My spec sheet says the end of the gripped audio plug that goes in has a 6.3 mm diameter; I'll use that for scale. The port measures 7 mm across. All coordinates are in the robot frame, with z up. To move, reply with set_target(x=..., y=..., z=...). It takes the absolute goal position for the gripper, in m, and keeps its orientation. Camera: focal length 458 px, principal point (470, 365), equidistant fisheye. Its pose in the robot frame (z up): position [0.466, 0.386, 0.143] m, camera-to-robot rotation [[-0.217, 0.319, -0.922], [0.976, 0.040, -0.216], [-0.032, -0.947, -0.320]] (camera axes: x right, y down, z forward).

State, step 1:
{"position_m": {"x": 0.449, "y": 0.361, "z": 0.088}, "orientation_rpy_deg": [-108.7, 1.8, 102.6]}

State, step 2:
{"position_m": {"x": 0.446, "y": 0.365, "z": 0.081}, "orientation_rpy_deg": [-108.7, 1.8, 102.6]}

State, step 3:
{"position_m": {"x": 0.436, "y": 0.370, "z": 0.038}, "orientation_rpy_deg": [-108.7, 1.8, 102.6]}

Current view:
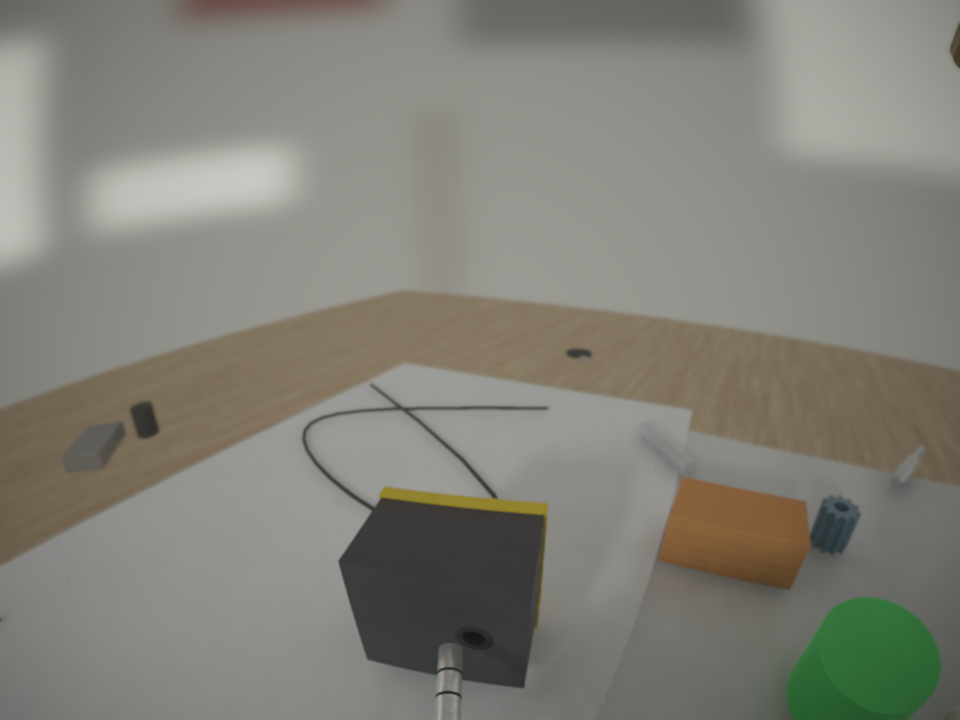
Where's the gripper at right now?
{"x": 0.436, "y": 0.370, "z": 0.038}

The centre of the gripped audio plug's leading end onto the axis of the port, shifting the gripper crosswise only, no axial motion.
set_target(x=0.436, y=0.375, z=0.033)

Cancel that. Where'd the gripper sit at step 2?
{"x": 0.446, "y": 0.365, "z": 0.081}
